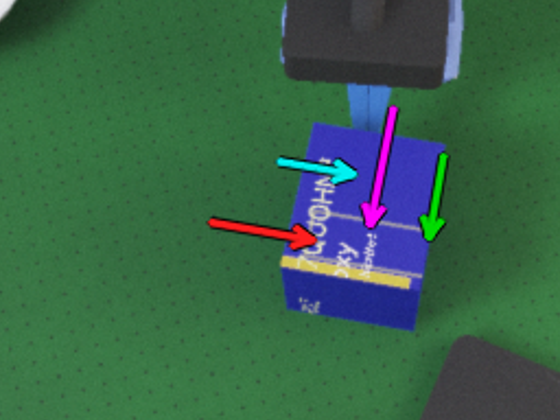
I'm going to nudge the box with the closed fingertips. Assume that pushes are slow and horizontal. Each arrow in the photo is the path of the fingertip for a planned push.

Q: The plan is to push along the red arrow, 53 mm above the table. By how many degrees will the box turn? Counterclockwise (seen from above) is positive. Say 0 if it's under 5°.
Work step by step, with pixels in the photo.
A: The push goes from (211, 222) to (312, 239).
In the photo, it goes mostly right.
The center of mass is at (364, 228). Projected to the push's height, it's at (364, 211).
The push's line passes below the center of mass.
Pushing right, below the center of mass, turns it counterclockwise.
Answer: 7
